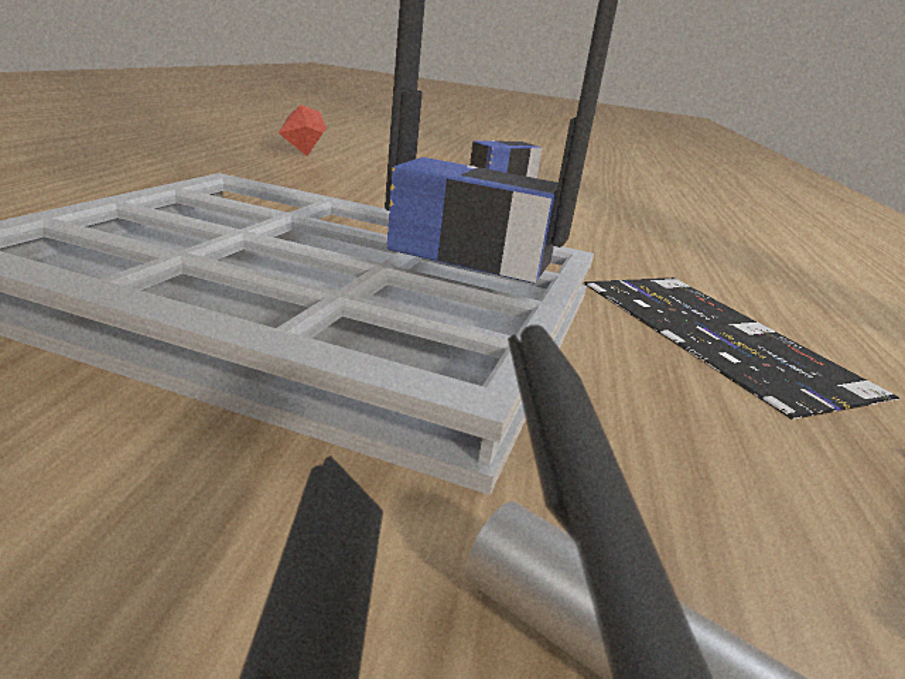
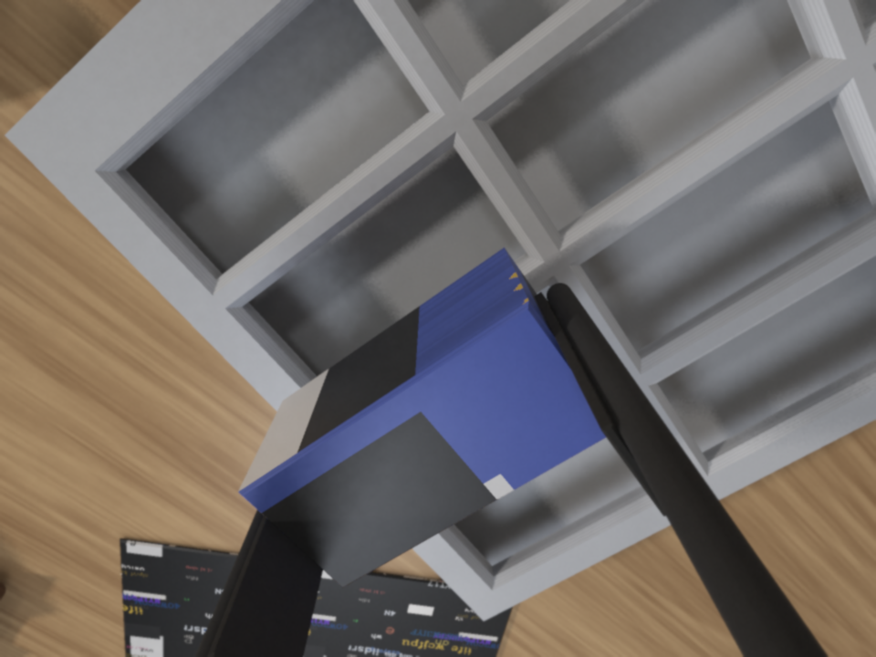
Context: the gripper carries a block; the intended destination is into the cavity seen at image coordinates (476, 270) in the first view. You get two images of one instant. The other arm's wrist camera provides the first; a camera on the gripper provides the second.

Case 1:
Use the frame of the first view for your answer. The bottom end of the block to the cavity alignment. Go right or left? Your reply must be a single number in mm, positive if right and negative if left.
+3.0
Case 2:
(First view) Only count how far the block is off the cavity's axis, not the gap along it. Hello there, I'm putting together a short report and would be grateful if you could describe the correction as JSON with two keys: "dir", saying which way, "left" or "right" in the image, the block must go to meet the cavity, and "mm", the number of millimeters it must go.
{"dir": "right", "mm": 3.0}
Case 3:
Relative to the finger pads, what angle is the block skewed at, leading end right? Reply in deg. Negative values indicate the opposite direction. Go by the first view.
0.0
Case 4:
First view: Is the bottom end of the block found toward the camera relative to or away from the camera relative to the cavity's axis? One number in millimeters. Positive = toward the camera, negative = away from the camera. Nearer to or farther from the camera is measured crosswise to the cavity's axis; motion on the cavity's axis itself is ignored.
+16.7
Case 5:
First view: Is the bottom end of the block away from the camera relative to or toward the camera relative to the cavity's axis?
Toward
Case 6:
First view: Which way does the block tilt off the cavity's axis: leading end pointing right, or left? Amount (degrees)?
0.0 degrees
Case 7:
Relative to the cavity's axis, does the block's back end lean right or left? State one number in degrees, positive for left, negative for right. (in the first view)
0.0
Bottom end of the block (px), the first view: (469, 257)
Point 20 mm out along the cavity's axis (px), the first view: (483, 219)
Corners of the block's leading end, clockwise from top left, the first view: (389, 250), (415, 234), (548, 264), (533, 283)
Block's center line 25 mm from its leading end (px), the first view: (479, 186)
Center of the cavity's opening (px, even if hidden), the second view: (477, 402)
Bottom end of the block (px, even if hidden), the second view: (426, 374)
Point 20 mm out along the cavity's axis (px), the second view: (485, 456)
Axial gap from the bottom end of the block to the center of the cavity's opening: 10.4 mm
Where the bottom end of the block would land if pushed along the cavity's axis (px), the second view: (427, 351)
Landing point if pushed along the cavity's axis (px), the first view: (466, 284)
